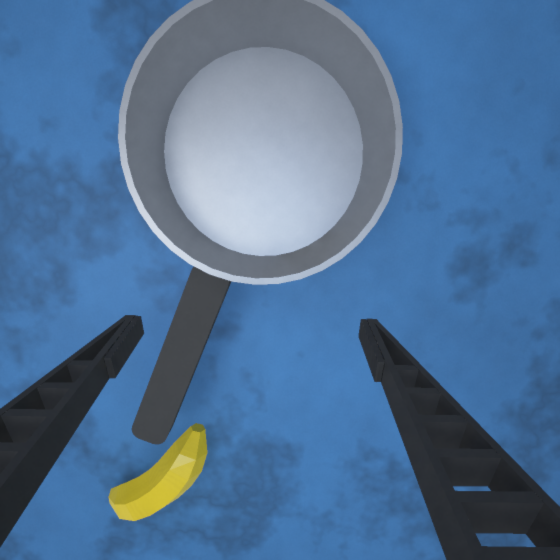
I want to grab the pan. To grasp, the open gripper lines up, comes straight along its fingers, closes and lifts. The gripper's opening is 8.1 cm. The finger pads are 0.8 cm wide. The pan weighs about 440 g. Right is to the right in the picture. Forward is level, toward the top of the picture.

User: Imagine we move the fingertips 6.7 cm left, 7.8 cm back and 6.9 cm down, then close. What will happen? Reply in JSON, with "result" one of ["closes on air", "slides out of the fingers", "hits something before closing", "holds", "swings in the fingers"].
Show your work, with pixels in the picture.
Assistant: Open fingertips: [90, 409] and [220, 411]
Their height above the table: 2.6 cm
Way in: clear.
The fingers overlap it by 0.8 cm from their tips.
Width at the pads: 2.7 cm
Once gripped, the pads press on it about 20° from head-on.
Weight: about 440 g
Center of mass: [257, 169]
That's more twist than the pads can resist.
Answer: {"result": "swings in the fingers"}
